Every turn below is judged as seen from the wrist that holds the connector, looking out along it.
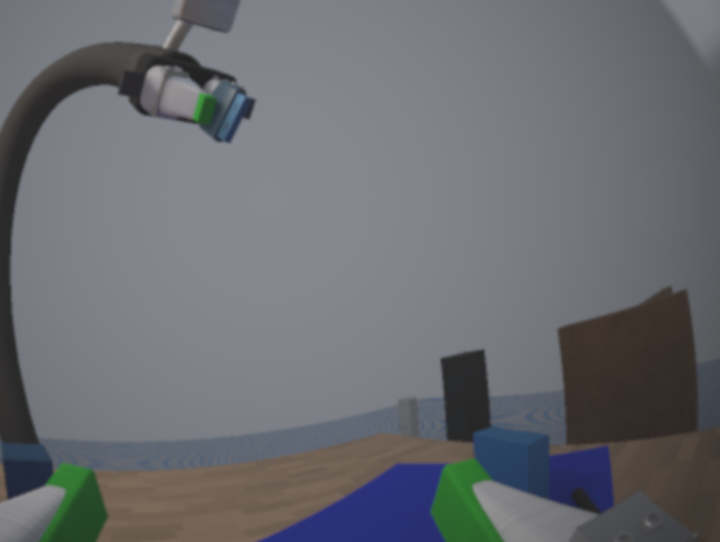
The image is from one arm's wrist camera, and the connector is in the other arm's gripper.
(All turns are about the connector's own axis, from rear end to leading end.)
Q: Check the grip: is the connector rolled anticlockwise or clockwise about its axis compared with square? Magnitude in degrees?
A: anticlockwise, 10°
